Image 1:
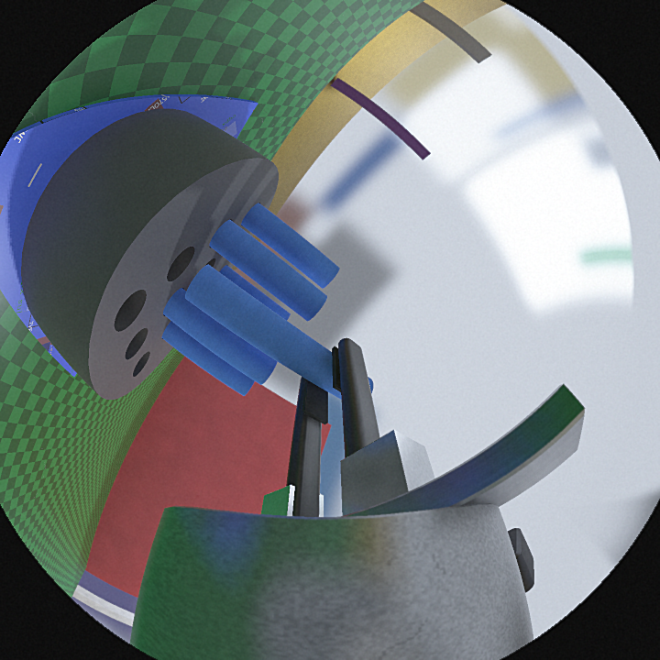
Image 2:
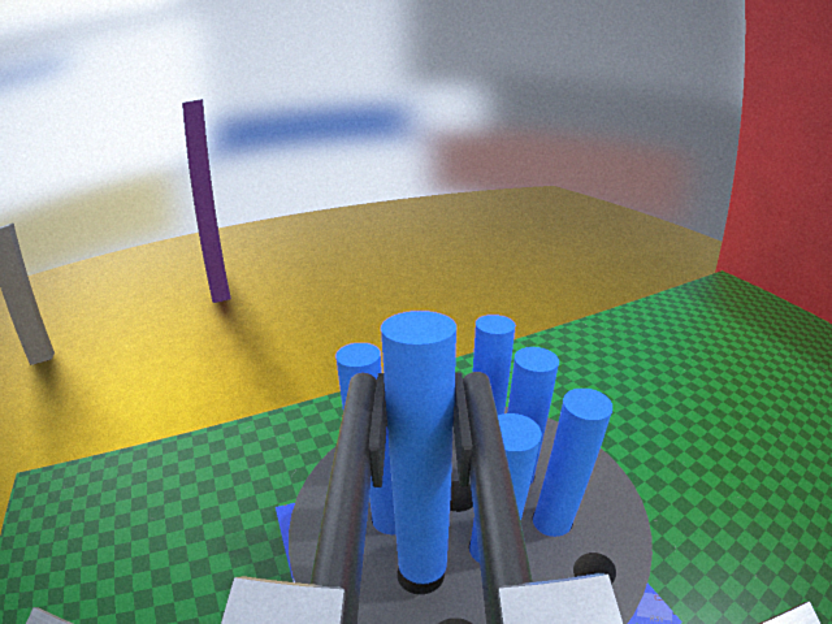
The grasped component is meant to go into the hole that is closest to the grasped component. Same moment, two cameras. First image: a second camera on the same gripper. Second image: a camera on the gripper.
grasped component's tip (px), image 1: [197, 281]
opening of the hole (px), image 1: [181, 264]
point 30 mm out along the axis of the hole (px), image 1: [235, 306]
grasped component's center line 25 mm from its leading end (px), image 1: [246, 316]
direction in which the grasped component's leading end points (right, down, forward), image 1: [-0.76, -0.55, -0.35]
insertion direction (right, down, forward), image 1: [-0.75, -0.58, -0.31]
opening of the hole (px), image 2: [420, 574]
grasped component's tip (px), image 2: [422, 563]
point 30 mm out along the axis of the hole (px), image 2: [420, 529]
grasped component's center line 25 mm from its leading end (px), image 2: [421, 520]
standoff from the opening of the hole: 10.9 mm
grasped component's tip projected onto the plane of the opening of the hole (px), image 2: [422, 578]
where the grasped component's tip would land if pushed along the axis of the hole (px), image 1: [178, 266]
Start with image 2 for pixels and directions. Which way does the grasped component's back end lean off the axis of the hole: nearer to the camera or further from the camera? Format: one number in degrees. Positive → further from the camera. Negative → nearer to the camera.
2.6
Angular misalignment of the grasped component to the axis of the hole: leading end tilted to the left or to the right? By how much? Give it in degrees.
0.4 deg right
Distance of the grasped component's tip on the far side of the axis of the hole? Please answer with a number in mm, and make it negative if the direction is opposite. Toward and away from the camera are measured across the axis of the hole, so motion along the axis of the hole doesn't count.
-1.6
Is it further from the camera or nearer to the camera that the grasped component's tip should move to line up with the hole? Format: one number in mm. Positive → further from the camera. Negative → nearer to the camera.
1.6
